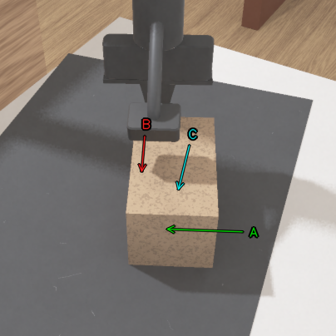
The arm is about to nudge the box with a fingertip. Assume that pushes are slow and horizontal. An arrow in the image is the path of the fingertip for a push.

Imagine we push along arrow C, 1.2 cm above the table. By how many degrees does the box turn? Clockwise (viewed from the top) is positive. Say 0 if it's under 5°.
0

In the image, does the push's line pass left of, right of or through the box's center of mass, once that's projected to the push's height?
Through it

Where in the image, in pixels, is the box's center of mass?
[172, 188]

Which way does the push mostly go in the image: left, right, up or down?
down

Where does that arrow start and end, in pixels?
From [189, 145] to [178, 189]
